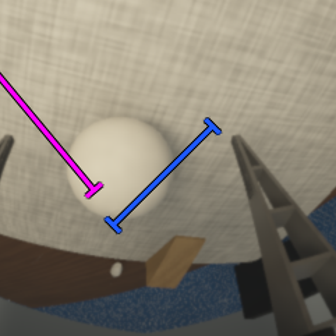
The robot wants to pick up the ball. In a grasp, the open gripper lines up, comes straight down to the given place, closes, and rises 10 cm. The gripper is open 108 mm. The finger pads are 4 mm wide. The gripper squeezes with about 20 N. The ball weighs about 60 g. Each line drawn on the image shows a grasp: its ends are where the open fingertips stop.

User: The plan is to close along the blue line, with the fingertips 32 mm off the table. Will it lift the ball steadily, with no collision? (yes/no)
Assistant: no
